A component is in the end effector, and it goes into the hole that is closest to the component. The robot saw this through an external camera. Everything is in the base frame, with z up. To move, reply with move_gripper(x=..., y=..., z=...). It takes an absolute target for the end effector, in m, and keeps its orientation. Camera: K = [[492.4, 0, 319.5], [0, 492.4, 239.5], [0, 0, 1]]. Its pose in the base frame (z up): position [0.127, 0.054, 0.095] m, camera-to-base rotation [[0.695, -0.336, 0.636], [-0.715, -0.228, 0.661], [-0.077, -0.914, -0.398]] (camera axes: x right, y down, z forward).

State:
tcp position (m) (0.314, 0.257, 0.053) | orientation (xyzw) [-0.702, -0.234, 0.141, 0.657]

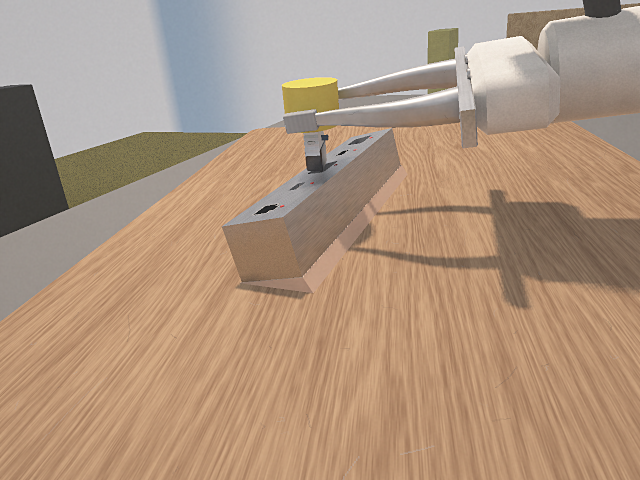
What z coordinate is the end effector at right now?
0.053

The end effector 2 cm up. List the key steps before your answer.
Now at (0.314, 0.257, 0.053)
Move by (0.000, 0.000, 0.020)
x: 0.314 + 0.000 = 0.314
y: 0.257 + 0.000 = 0.257
z: 0.053 + 0.020 = 0.073
Answer: move_gripper(x=0.314, y=0.257, z=0.073)

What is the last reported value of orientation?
[-0.702, -0.234, 0.141, 0.657]
